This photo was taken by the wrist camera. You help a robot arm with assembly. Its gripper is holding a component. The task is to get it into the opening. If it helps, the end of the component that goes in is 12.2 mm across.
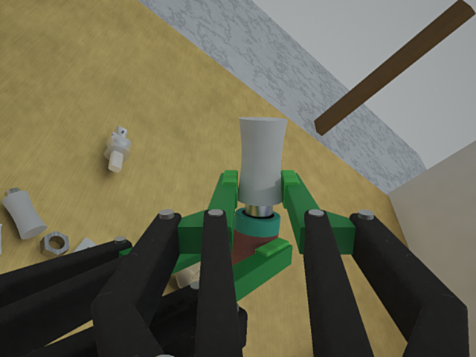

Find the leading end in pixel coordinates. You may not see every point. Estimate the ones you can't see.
(258, 212)
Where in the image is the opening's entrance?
(258, 213)
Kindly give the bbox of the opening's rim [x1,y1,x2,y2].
[242, 208, 273, 218]
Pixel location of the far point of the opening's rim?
(258, 209)
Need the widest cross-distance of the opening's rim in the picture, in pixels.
31
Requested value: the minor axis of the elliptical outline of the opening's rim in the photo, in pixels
9
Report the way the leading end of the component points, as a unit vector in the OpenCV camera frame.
[-0.03, 0.97, 0.24]
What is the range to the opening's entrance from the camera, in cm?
16.0 cm
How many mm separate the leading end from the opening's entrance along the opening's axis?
1.6 mm
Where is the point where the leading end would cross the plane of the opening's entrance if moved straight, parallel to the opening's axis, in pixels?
(258, 215)
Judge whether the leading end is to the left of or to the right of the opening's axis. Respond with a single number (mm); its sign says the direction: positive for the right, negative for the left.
0.3
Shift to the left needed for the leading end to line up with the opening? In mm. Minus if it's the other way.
0.3
